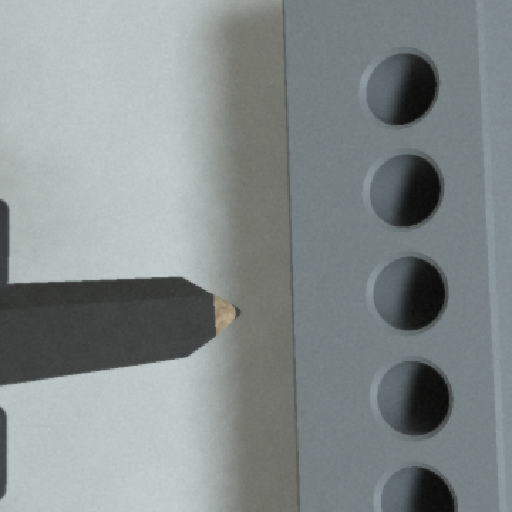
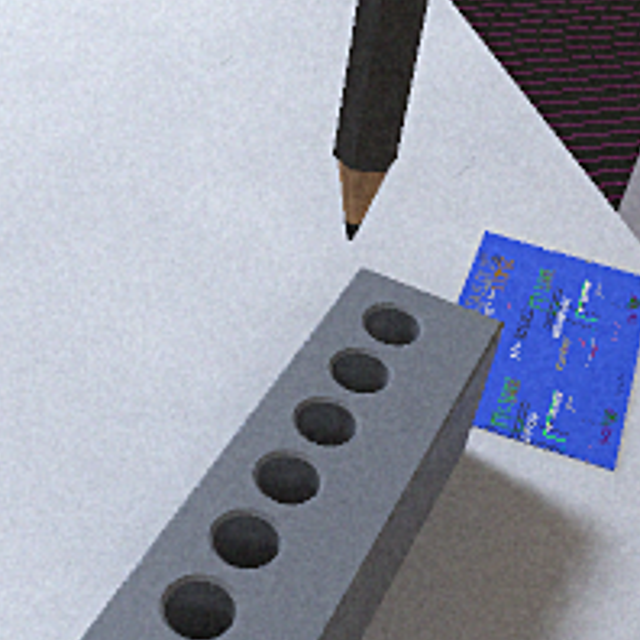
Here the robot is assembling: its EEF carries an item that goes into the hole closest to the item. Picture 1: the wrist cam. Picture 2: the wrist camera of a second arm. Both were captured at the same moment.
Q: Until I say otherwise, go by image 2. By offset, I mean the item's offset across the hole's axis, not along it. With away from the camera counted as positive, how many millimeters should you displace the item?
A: -4 mm
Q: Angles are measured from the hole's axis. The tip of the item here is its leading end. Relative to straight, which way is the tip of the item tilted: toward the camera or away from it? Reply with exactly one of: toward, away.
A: toward
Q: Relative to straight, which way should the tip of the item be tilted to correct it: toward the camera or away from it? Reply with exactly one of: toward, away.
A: away
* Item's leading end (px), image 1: (237, 311)
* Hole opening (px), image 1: (406, 293)
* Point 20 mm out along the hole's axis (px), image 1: (359, 287)
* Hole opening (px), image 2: (289, 476)
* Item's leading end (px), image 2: (350, 238)
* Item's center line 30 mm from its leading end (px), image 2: (381, 66)
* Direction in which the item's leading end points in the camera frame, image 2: [-0.11, 0.74, 0.67]
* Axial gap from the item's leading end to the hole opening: 57 mm
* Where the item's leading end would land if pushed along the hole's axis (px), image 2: (310, 464)
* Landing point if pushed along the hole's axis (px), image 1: (395, 324)
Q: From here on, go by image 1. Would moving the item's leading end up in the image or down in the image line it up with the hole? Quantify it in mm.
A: Up, 6 mm
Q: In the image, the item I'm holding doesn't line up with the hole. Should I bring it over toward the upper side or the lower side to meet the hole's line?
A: upper
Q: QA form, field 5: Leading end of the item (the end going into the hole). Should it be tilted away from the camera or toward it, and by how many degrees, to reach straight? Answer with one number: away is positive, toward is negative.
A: -2°
